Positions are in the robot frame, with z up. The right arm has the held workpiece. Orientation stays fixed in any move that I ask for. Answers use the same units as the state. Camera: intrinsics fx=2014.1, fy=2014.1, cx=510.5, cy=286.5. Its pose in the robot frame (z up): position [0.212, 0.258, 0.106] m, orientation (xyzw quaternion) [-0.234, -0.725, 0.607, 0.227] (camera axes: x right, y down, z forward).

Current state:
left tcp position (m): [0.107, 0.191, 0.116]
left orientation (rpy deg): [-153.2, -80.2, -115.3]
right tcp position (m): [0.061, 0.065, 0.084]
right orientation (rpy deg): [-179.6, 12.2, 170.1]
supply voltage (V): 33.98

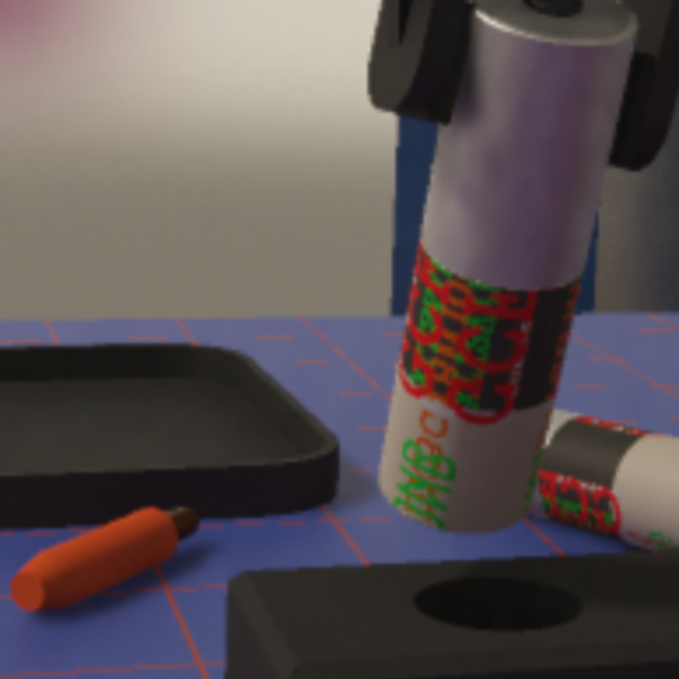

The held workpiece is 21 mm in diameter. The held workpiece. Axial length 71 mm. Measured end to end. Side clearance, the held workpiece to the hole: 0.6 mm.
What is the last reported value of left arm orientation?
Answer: [-153.2, -80.2, -115.3]

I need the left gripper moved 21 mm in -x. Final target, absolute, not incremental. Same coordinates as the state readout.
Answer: [0.086, 0.191, 0.116]
